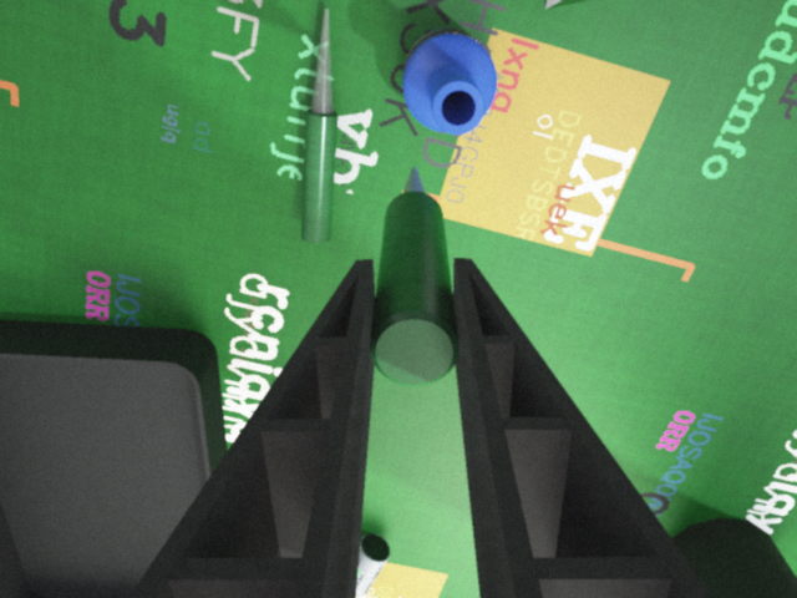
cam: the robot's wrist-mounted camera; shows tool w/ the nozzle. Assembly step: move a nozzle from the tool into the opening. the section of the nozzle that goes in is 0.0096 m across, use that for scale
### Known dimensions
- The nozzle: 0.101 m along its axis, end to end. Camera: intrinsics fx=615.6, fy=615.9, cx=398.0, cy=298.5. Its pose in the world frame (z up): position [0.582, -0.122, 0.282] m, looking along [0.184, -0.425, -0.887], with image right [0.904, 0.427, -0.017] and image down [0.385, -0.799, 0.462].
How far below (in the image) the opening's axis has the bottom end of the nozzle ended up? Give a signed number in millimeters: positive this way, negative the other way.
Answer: 14.4

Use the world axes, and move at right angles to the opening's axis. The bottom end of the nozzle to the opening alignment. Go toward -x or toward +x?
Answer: +x

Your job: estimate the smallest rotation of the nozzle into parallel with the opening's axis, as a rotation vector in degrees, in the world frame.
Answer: [0, 0, 0]

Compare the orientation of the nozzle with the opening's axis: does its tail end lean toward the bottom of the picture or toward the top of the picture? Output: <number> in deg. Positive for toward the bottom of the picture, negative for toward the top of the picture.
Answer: 0

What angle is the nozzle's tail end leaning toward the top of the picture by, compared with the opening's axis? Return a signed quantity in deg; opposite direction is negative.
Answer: 0

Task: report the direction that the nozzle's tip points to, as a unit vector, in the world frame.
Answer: [0.00, 0.01, -1.00]

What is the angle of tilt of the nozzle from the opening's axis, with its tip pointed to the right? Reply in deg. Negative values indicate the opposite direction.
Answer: 0

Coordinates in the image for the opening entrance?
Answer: (458, 108)

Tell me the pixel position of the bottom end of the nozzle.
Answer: (414, 170)

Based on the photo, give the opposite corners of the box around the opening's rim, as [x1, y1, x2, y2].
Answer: [441, 90, 475, 125]

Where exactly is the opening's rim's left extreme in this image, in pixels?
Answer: (441, 108)

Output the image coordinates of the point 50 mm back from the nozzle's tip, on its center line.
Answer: (414, 231)

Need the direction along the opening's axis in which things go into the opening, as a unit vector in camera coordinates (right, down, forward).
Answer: [0.02, -0.46, 0.89]

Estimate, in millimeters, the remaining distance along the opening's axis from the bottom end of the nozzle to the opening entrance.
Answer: Unclear when looking along the axis: about 15 to 37 mm. A look from the side would help.

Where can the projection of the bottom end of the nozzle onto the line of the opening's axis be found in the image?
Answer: (463, 122)

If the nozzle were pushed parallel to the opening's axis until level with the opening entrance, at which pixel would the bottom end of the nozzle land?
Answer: (413, 152)
